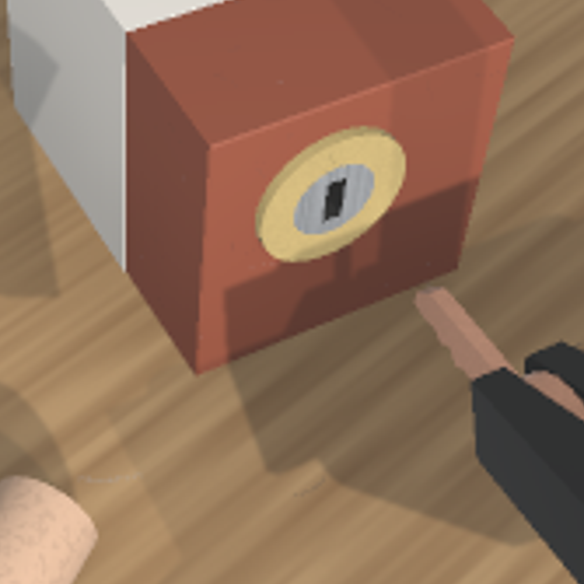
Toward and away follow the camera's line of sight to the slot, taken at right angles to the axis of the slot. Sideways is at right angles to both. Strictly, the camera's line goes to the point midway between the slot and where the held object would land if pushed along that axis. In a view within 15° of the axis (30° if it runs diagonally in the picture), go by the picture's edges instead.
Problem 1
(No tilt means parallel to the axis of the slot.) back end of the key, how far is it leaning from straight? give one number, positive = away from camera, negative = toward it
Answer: -7°
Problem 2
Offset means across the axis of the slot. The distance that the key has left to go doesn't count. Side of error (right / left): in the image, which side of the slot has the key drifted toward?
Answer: Right
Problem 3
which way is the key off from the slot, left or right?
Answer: right
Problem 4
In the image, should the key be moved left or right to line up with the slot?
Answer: Left
